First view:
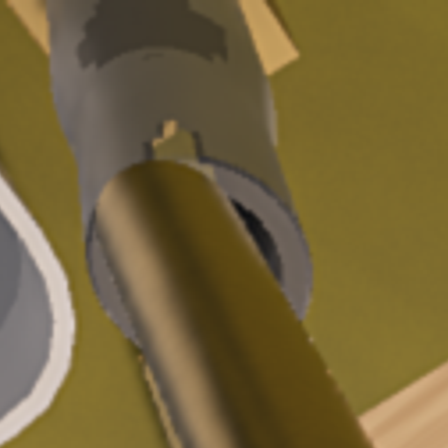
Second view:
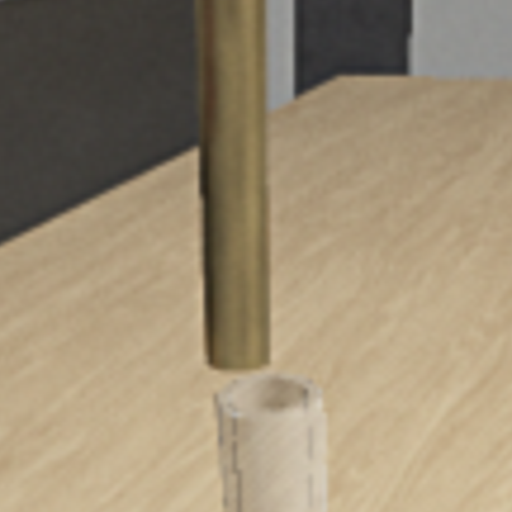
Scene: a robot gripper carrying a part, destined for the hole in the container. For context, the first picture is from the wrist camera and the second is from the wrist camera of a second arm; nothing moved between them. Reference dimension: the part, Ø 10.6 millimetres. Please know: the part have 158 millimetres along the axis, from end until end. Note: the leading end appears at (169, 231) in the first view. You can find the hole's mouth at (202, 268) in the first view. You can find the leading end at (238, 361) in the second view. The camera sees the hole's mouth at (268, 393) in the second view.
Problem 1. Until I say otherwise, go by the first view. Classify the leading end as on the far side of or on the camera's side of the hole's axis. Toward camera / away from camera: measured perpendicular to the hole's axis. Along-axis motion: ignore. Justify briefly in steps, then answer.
The first view: leading end at (169, 231), hole at (202, 268)
The second view: leading end at (238, 361), hole at (268, 393)
Let g be the gap along the axis, d the offset away from the first view's camera, and s the offset to the right in the first view
s ≈ -1.9 mm
In the first view it looks -2.8 mm out along the axis: 0.31 g + 0.95 d + 0.02 s = -2.8
In the second view it looks 5.5 mm out along the axis: 0.91 g - 0.3 d + 0.29 s = 5.5
Solving: g = 5.1 mm, d = -4.6 mm
So: Camera's side
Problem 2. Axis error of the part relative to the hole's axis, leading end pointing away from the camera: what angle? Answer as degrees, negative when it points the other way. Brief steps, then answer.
Leading end at (169, 231)
30 mm back along its center line: (233, 361)
If it were straight, that would be at (195, 372)
The difference has a component of 7.0 px towards the camera
At about 14.96 px/mm, that's 7.0 / 14.96 = 0.5 mm
Its rear end leans asin(0.5 / 30) = 1° that way, so its leading end points away from the camera
So: 1
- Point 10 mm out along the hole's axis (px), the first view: (211, 310)
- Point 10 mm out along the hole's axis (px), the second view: (265, 336)
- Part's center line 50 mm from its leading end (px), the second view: (231, 36)
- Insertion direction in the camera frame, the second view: [0.06, 0.84, 0.54]
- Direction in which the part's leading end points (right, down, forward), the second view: [0.01, 0.88, 0.48]
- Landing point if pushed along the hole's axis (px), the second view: (240, 390)
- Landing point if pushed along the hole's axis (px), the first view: (165, 210)
